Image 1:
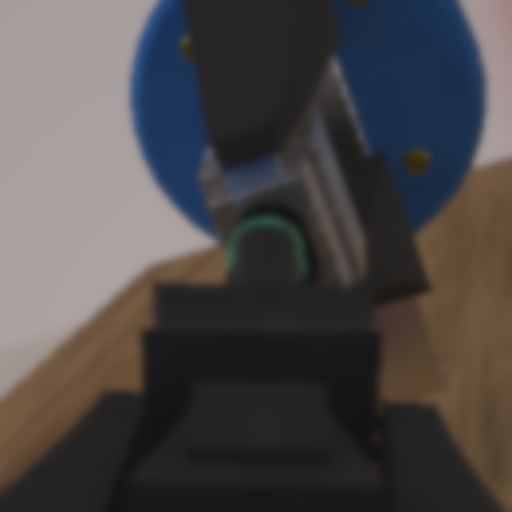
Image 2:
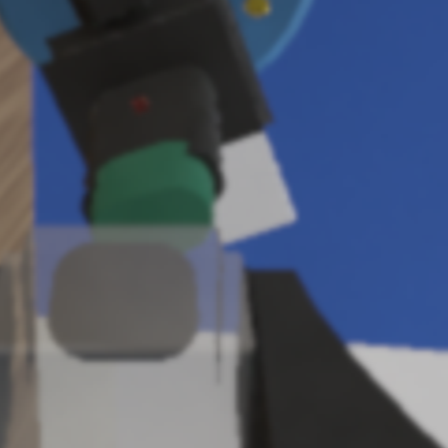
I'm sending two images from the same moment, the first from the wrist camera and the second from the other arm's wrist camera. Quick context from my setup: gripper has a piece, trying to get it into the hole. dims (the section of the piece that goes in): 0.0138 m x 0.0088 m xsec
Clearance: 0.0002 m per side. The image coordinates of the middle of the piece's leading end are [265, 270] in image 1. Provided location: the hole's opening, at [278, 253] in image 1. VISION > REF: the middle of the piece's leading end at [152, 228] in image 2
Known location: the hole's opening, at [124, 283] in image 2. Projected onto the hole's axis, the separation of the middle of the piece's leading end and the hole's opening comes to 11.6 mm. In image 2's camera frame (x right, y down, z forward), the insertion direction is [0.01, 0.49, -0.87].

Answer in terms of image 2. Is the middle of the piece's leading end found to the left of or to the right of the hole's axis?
Right
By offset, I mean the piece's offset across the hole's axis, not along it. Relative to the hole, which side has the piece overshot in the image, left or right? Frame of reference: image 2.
Right
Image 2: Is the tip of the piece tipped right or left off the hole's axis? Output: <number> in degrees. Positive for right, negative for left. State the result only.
0
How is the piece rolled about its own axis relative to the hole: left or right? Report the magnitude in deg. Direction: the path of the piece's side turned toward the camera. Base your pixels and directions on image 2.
Left, 21°
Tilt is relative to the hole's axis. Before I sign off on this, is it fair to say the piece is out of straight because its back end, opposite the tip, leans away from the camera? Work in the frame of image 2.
No
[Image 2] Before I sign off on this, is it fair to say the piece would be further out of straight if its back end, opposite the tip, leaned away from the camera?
No
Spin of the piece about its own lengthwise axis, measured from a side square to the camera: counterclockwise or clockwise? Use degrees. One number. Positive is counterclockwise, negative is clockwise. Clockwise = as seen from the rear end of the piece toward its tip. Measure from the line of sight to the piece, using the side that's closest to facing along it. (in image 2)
-21
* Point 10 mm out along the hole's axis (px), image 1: [273, 285]
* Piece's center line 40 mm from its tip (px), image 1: [260, 441]
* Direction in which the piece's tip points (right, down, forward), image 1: [-0.01, -0.47, 0.88]
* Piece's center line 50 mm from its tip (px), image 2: [153, 51]
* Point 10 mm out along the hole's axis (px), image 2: [126, 235]
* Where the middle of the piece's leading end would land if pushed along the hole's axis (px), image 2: [152, 282]
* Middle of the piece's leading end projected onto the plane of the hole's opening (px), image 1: [272, 234]
